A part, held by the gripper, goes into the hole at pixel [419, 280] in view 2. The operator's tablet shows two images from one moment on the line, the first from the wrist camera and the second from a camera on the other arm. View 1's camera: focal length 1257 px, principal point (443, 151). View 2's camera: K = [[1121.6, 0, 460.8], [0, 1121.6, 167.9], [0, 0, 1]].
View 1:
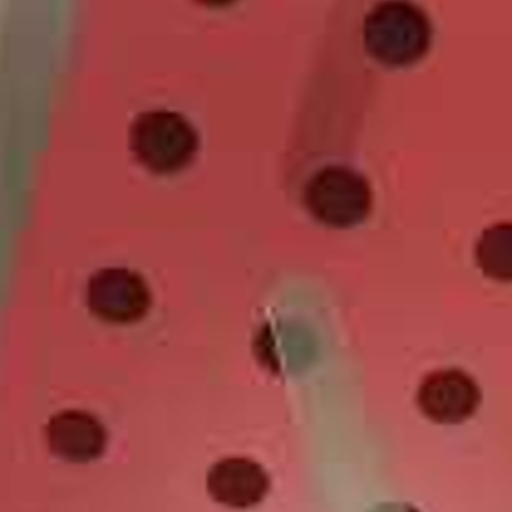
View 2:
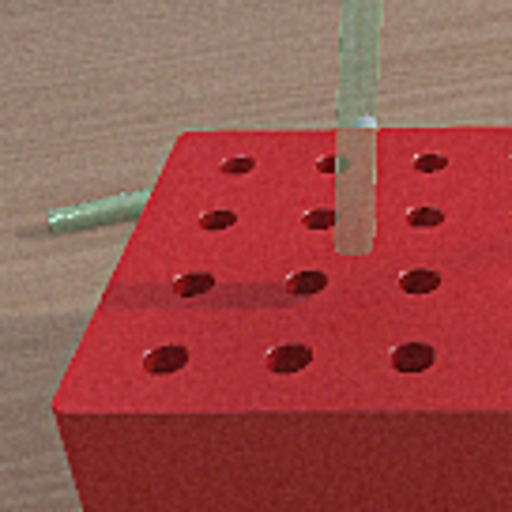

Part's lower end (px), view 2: (353, 250)
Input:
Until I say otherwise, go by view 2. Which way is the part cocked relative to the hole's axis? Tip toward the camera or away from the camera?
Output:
Toward
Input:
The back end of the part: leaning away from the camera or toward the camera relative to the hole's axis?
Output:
Away
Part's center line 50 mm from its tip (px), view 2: (361, 3)
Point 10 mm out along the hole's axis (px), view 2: (416, 241)
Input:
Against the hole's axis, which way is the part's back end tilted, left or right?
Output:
Right
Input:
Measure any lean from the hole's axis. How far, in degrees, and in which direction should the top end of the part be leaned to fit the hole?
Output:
6.6° to the left
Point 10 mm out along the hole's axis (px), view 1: (276, 385)
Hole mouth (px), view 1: (285, 347)
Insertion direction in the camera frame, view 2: [0.03, 0.85, 0.52]
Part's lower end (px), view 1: (296, 295)
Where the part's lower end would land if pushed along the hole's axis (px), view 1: (303, 265)
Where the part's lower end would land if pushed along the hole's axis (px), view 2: (356, 285)
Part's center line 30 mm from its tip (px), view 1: (347, 460)
